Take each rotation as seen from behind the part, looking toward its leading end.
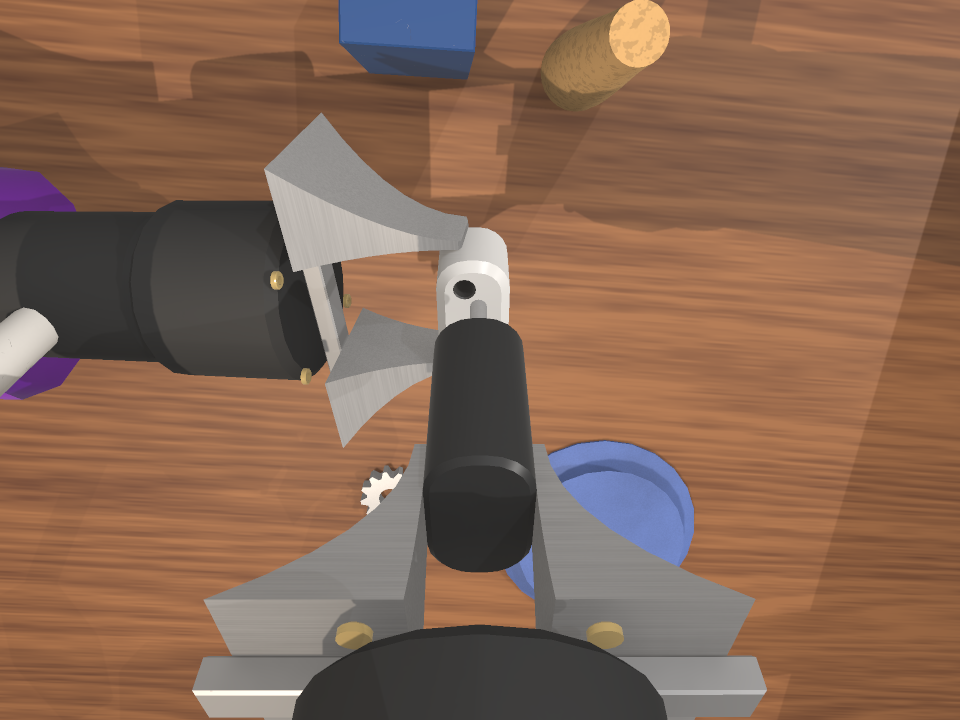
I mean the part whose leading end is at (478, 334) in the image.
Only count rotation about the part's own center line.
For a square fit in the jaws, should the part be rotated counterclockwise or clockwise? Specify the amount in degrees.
0 deg
